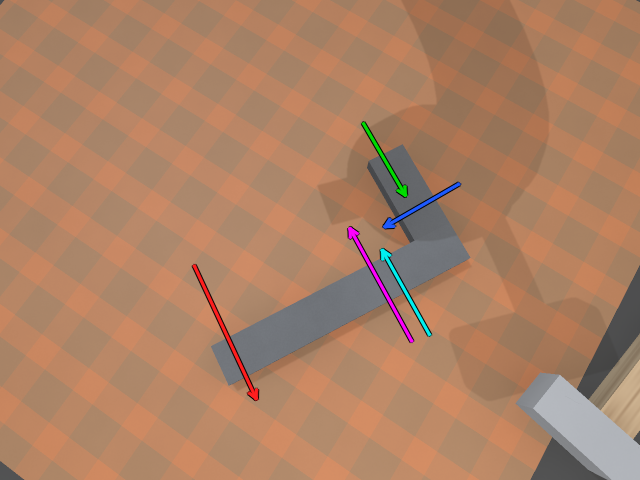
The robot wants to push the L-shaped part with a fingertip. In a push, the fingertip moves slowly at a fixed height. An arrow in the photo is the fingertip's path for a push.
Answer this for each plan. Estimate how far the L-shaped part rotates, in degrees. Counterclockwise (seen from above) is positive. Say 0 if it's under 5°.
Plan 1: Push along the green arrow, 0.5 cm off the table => -16
